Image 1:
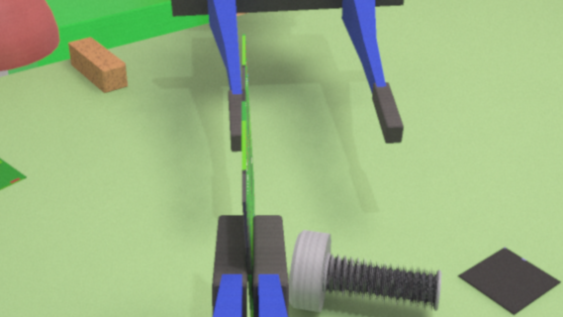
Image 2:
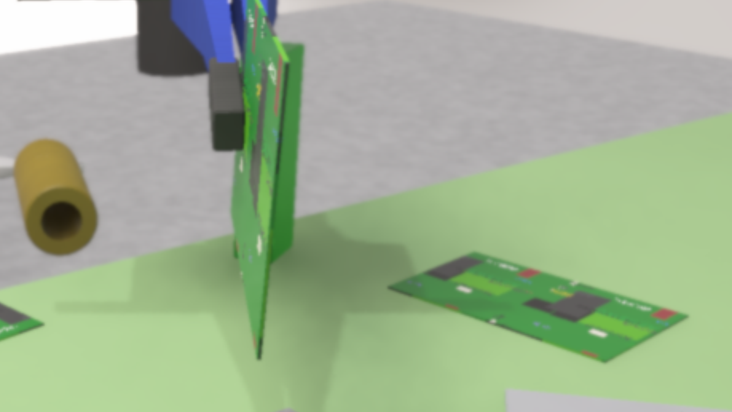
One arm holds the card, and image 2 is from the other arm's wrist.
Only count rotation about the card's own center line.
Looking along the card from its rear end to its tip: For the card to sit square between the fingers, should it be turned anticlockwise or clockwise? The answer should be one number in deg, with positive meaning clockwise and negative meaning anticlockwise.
3
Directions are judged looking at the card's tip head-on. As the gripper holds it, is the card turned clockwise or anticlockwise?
clockwise
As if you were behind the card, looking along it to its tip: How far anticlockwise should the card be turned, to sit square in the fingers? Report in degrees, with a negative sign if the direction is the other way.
-3
